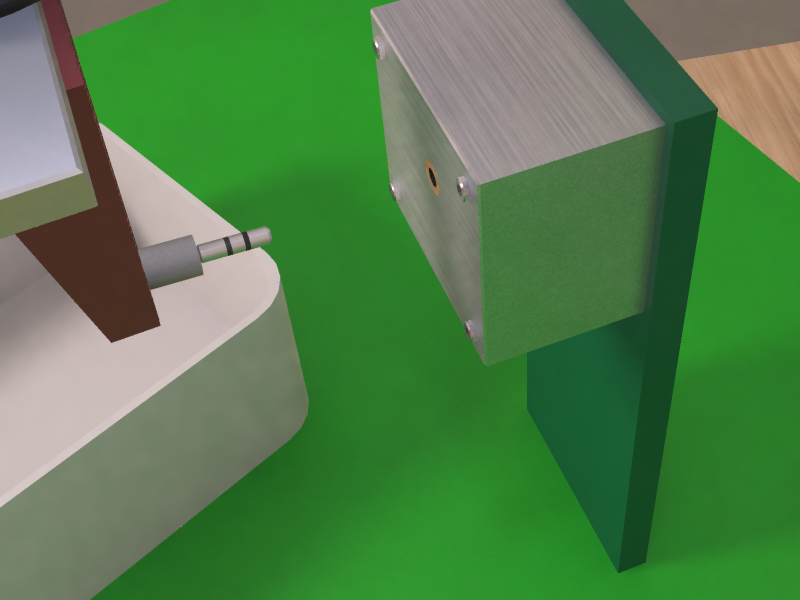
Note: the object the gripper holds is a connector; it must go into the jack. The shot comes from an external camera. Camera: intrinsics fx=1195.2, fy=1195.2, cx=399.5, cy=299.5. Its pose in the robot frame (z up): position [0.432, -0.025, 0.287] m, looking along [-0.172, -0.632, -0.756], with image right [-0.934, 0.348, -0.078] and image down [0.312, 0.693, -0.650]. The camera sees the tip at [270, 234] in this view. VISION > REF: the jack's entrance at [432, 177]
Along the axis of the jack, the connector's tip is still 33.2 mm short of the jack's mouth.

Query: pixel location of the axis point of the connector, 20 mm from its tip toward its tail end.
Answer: [165, 263]
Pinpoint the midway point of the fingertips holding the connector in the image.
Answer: [125, 295]
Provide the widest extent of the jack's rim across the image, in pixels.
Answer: 21 px
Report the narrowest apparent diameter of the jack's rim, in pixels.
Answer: 5 px
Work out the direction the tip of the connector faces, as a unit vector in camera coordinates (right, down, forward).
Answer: [0.93, -0.28, 0.23]
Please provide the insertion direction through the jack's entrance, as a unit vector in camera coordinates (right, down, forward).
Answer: [0.93, -0.31, 0.17]
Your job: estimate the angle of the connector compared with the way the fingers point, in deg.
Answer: 84°
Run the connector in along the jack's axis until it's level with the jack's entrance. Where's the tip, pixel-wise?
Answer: [435, 181]
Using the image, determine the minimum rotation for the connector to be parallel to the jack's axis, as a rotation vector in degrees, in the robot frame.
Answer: [0, 3, -1]
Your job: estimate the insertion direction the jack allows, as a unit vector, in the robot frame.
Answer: [-1.00, 0.00, 0.00]
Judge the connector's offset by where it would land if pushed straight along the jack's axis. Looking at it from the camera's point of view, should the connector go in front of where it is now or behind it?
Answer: behind
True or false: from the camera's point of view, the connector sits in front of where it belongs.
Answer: True
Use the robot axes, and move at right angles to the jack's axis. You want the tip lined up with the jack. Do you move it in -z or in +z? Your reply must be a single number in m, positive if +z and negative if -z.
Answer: -0.0004
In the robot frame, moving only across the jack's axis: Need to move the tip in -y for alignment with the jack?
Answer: yes
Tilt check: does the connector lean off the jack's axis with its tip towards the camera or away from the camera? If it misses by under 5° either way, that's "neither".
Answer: neither
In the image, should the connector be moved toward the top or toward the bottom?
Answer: Top
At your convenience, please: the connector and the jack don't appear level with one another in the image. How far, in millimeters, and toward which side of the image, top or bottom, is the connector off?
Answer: Toward the bottom, 0.9 mm
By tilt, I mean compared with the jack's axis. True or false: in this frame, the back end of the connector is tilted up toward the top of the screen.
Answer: True
